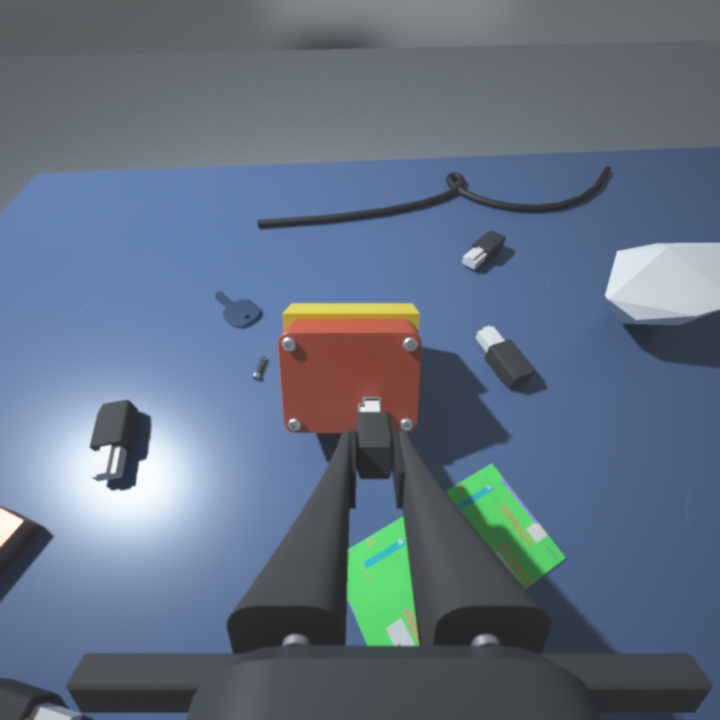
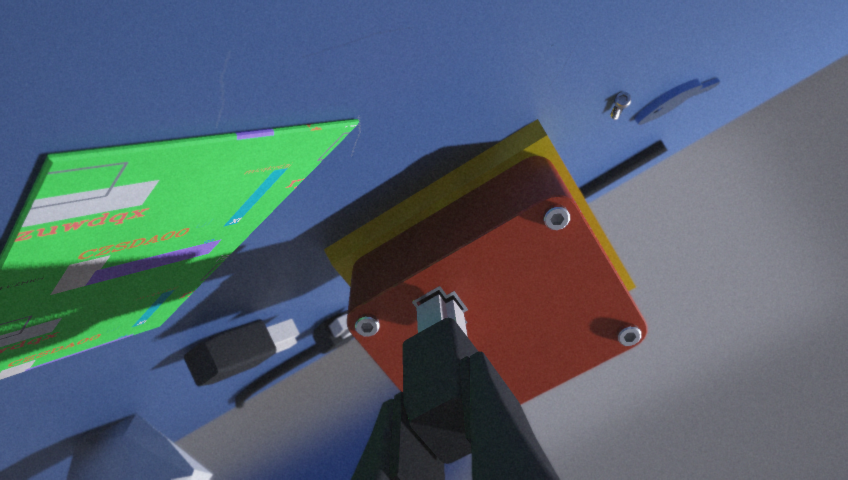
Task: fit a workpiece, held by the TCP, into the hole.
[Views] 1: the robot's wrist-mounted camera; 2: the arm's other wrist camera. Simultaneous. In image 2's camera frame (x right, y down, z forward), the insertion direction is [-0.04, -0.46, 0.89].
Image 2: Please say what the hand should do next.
It's lined up and straight, so slide it straight in.
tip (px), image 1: (371, 411)
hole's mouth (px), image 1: (371, 409)
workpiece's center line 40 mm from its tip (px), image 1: (374, 461)
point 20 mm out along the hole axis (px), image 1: (372, 431)
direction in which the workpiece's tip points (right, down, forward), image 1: [0.00, -0.34, 0.94]
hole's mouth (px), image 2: (439, 312)
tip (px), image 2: (439, 316)
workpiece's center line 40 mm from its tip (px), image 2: (451, 427)
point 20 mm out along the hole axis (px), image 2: (444, 360)
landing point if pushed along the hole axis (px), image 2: (439, 312)
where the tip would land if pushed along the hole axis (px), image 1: (371, 409)
